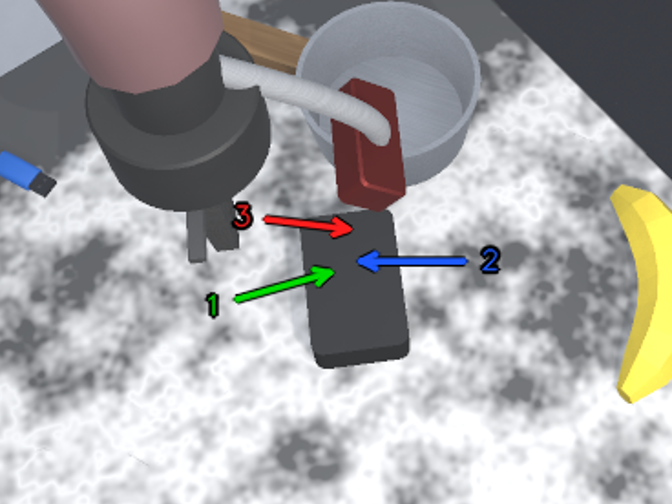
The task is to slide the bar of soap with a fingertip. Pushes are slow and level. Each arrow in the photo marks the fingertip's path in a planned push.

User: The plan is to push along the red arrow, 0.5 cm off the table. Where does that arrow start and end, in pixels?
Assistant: From (266, 219) to (348, 229)

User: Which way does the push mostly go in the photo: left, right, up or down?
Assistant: right

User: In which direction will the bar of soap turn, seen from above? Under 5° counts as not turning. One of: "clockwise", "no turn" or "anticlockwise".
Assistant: clockwise
